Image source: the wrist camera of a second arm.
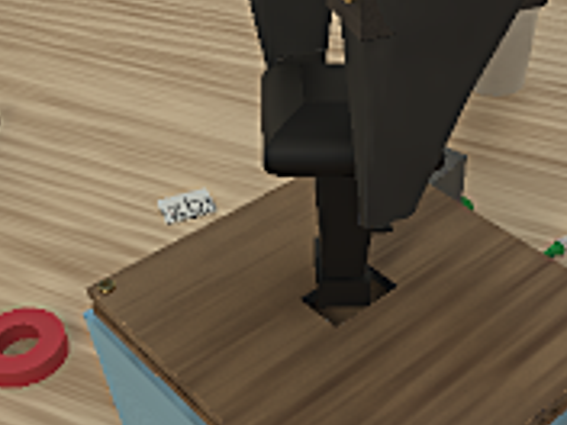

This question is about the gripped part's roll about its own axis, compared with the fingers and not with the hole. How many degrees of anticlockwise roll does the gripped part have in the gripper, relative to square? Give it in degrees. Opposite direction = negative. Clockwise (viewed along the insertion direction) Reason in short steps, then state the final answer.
Across its tip, its midline runs from [317, 285] to [364, 284]
Square in the fingers, that would run from [319, 290] to [362, 280]
So it's rolled about 20° clockwise
Final answer: -20
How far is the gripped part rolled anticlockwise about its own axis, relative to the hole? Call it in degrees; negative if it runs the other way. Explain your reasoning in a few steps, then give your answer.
Across its tip, its midline runs from [317, 285] to [364, 284]
Matched to the hole, that would run from [325, 275] to [356, 295]
So it's rolled about 53° anticlockwise
Final answer: +53
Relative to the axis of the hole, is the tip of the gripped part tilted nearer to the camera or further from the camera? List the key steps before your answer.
If it were straight, the gripped part would be seen about 47° from end-on
It's seen about 55° from end-on
Its tail end leans 55 - 47 = 8° further from the camera, so its tip points nearer to the camera
Final answer: Nearer
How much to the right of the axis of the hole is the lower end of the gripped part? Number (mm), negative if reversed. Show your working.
Tip at [341, 285], hole at [349, 292]
Gap along the axis ≈ 2.3 mm
Pushed straight in, it lands at [341, 290]
Its miss has a component of 8.0 px to the left
Scale that way ≈ 2.89 px/mm
Offset = 8.0 / 2.89 = 2.8 mm
Final answer: -2.8
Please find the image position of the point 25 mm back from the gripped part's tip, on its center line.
[342, 221]
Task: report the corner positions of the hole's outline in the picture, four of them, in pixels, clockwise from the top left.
[301, 298], [362, 261], [396, 286], [335, 325]
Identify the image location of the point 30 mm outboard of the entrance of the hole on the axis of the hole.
[348, 223]
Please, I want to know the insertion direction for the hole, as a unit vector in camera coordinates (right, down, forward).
[0.01, 0.67, 0.74]
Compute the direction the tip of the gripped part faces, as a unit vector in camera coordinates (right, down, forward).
[-0.03, 0.77, 0.64]
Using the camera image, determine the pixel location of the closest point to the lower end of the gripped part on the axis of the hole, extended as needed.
[349, 287]
